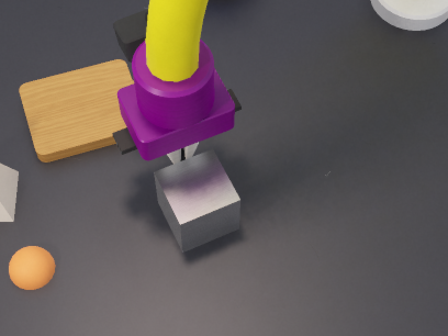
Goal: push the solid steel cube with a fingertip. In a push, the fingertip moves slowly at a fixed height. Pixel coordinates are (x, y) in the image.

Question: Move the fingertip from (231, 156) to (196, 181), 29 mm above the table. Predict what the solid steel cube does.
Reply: It slides, and turns counterclockwise by about 25° (seen from above).
